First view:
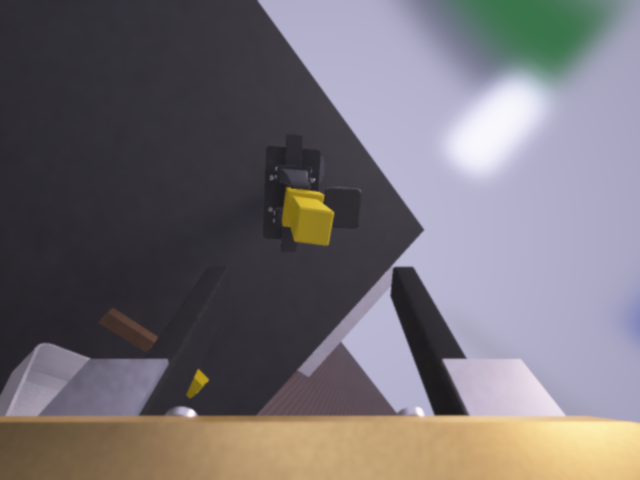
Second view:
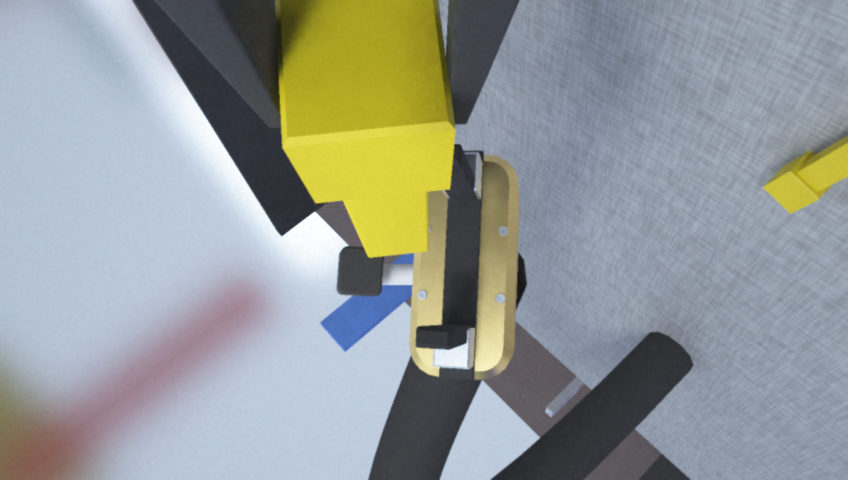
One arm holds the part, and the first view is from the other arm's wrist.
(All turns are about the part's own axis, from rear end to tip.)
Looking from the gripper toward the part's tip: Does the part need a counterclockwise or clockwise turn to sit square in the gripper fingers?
clockwise
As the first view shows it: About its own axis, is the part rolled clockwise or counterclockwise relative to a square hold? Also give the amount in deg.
clockwise, 5.1°
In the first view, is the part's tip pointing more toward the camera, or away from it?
toward
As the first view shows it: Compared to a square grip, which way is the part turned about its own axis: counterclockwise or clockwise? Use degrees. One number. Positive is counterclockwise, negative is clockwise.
-5.1
